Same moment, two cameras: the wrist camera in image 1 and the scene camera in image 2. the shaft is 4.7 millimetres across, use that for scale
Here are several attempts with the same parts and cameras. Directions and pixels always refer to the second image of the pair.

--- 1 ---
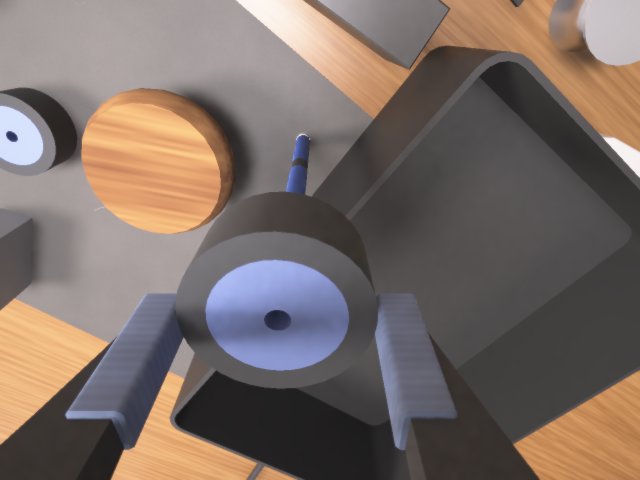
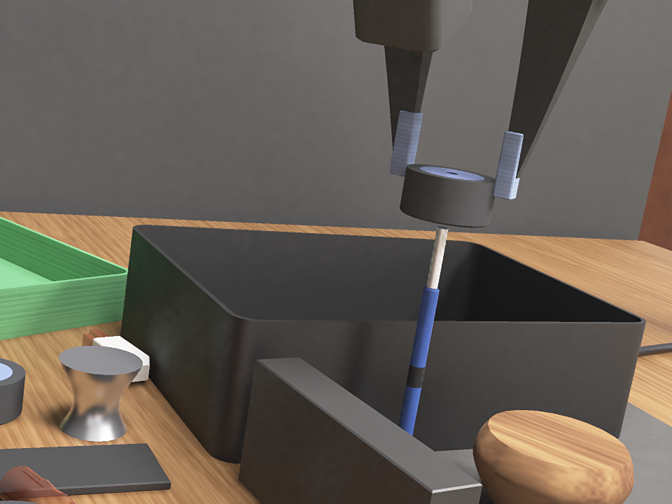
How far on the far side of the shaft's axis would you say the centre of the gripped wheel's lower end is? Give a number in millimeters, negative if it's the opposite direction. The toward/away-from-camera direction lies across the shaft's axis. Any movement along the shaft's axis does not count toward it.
0.0

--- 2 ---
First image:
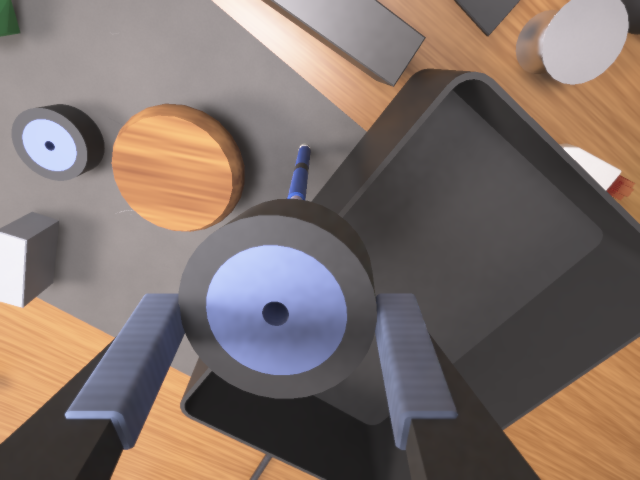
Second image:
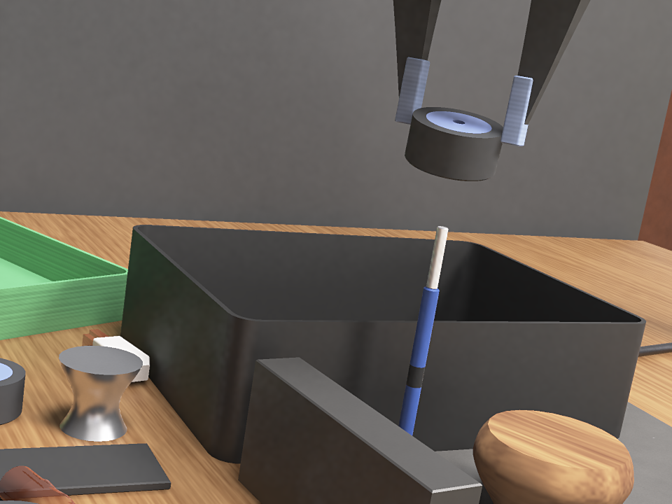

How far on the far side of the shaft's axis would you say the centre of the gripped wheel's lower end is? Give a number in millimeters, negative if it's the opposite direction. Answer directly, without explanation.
0.6

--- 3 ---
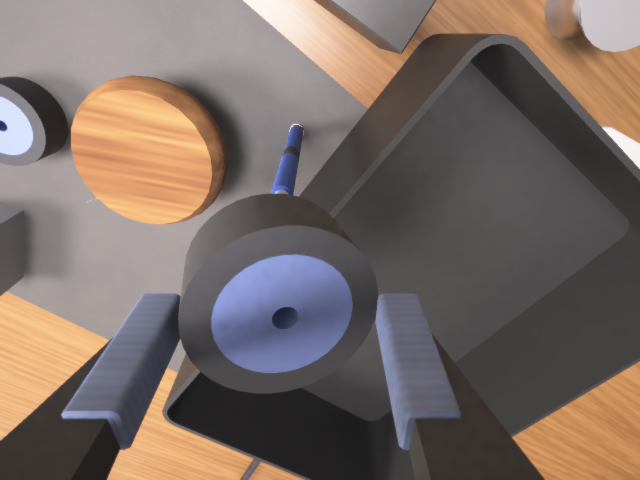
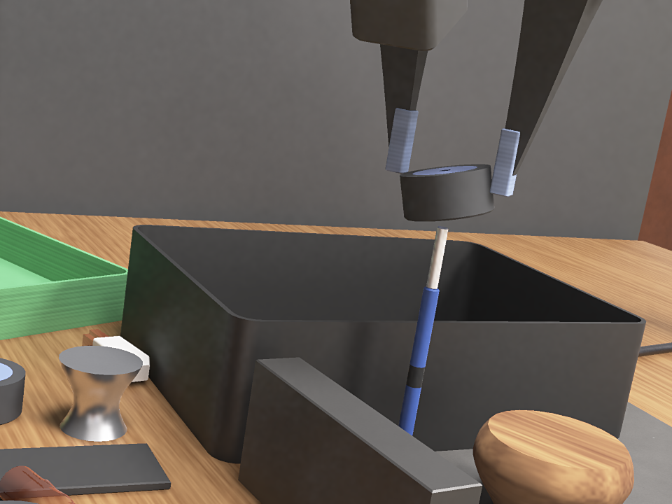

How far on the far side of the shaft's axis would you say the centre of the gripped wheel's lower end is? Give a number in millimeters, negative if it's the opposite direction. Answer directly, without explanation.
5.1

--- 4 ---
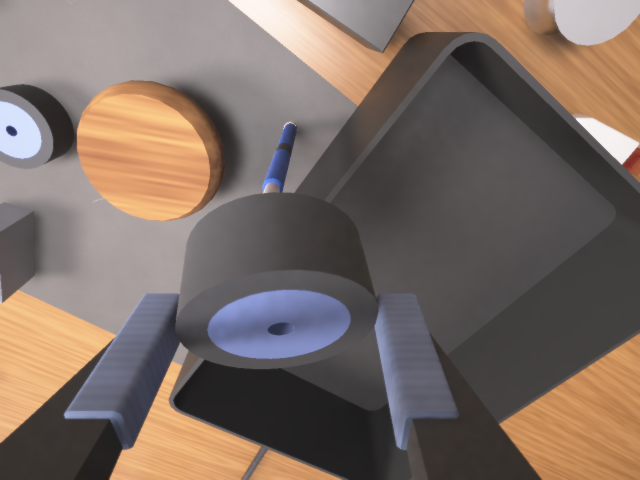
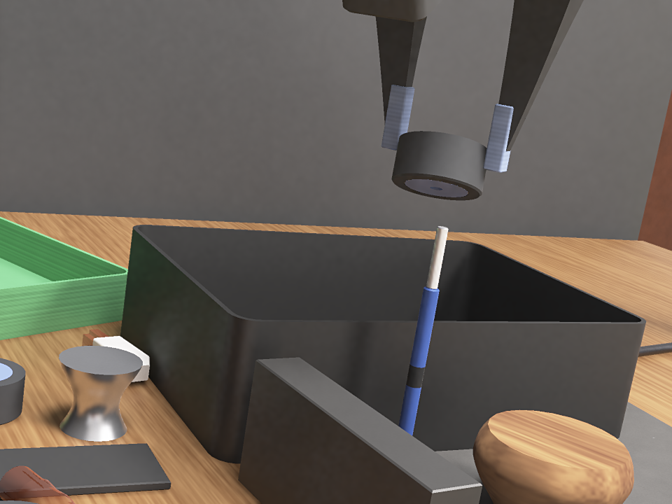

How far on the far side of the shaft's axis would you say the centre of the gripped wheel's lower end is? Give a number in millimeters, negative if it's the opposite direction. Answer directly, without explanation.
0.9

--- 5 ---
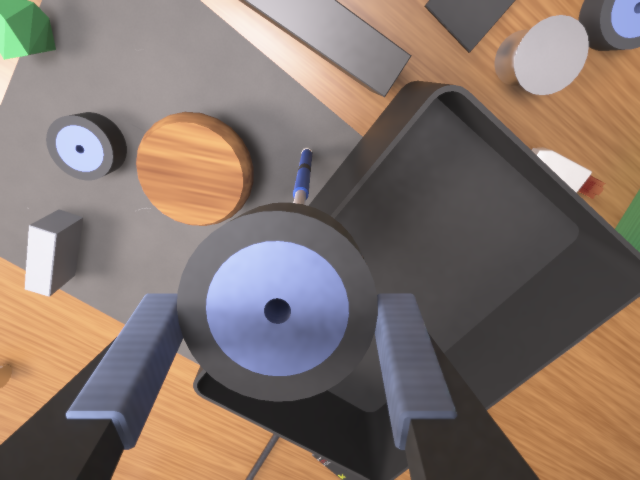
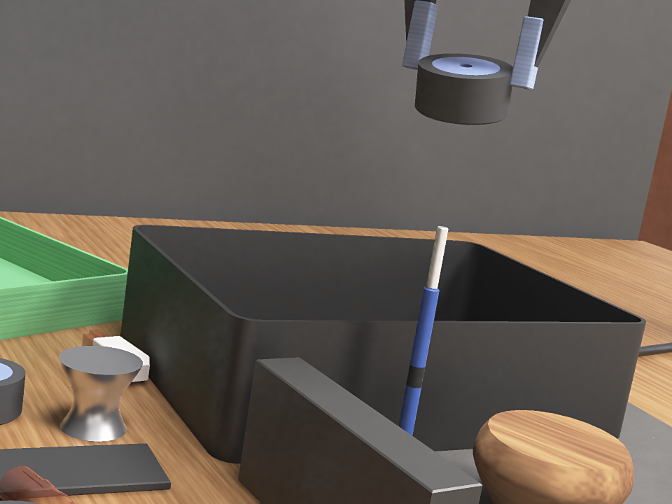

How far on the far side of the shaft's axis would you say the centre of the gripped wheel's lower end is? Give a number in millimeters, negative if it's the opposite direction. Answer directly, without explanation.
-2.5
